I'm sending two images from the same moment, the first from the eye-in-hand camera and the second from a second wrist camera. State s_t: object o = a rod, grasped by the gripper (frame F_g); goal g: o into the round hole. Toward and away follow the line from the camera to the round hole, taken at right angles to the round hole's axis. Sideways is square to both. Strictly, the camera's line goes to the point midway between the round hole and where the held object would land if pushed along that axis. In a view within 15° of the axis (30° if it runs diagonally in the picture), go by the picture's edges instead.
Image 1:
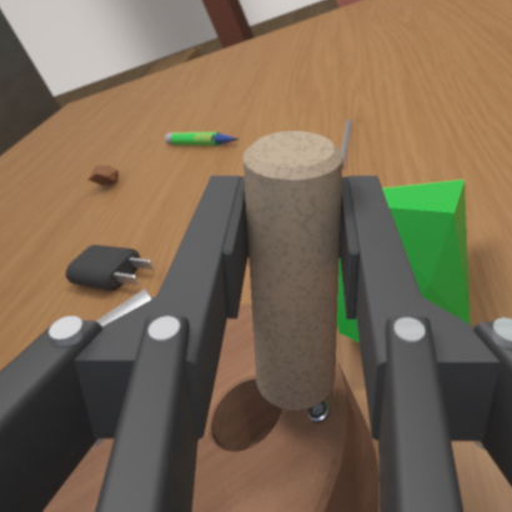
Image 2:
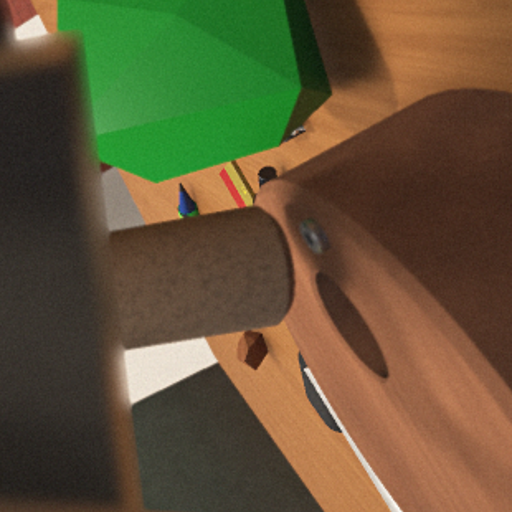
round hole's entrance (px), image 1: (245, 410)
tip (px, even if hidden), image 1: (295, 379)
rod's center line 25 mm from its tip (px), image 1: (294, 313)
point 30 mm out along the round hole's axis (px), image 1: (204, 342)
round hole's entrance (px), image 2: (346, 325)
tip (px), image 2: (273, 263)
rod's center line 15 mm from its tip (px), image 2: (192, 277)
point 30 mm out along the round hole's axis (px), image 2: (203, 394)
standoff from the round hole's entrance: 7.3 mm
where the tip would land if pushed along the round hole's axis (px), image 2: (310, 244)
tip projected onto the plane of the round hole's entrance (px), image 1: (304, 395)
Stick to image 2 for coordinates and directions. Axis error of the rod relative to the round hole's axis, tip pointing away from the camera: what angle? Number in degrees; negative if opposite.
10.1
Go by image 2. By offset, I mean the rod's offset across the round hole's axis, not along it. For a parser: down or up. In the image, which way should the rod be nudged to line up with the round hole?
down
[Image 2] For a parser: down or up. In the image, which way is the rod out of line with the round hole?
up
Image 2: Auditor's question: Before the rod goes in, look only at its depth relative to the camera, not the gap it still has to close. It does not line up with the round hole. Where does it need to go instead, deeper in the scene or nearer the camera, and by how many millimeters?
Deeper in the scene, 9.2 mm
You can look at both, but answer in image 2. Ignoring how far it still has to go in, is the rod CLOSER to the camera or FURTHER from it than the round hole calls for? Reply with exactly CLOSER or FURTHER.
CLOSER
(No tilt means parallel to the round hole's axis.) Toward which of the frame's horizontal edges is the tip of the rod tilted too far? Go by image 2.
Toward the bottom edge
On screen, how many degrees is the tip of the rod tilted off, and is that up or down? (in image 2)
17.2°, down
